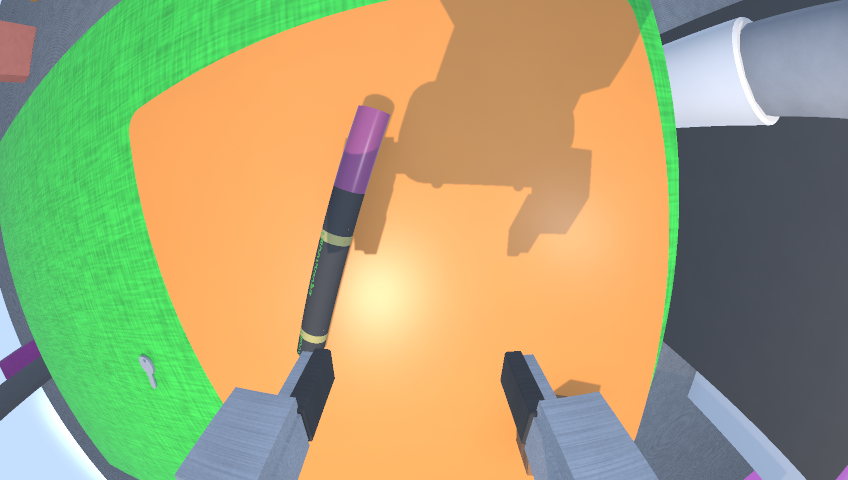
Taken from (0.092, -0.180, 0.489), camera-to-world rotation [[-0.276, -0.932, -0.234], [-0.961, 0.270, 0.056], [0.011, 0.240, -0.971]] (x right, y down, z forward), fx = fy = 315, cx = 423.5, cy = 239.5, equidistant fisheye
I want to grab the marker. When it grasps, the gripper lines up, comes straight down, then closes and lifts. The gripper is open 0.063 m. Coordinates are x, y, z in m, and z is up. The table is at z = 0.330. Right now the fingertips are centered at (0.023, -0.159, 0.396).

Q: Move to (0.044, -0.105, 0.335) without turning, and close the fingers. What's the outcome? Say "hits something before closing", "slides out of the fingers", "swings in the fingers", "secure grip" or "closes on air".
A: secure grip
